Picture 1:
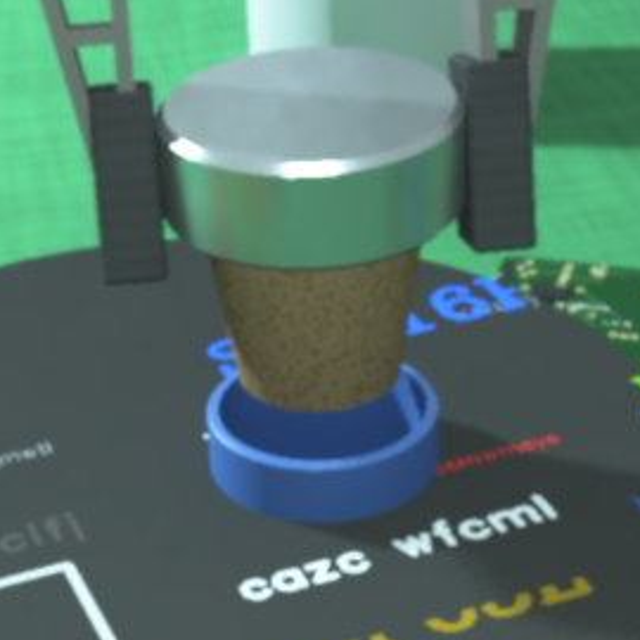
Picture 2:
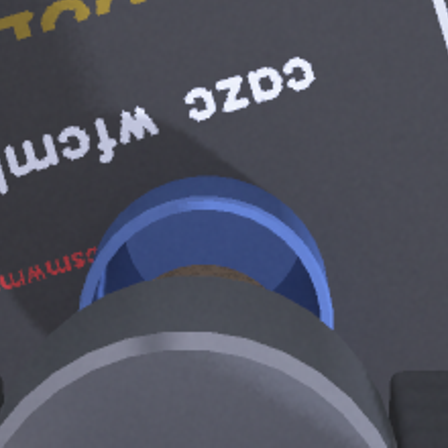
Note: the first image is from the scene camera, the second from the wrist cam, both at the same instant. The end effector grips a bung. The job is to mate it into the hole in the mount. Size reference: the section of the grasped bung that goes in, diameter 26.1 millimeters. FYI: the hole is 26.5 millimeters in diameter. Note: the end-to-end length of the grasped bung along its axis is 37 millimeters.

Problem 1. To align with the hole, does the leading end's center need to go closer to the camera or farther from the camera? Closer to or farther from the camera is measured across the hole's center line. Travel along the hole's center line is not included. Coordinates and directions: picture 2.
closer

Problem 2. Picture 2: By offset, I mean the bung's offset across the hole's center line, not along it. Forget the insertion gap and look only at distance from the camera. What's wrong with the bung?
Too far from the camera.

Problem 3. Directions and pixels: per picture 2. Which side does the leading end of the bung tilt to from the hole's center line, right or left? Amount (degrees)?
0°

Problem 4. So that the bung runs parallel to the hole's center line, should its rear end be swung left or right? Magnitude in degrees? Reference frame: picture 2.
0°
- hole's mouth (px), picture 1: (322, 404)
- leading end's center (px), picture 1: (319, 369)
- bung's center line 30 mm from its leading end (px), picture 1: (310, 153)
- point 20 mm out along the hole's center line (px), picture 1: (316, 264)
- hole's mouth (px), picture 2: (205, 325)
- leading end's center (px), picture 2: (203, 357)
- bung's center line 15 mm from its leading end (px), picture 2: (197, 427)
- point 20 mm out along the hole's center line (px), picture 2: (198, 414)
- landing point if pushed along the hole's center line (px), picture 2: (204, 341)
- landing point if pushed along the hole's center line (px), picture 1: (320, 396)
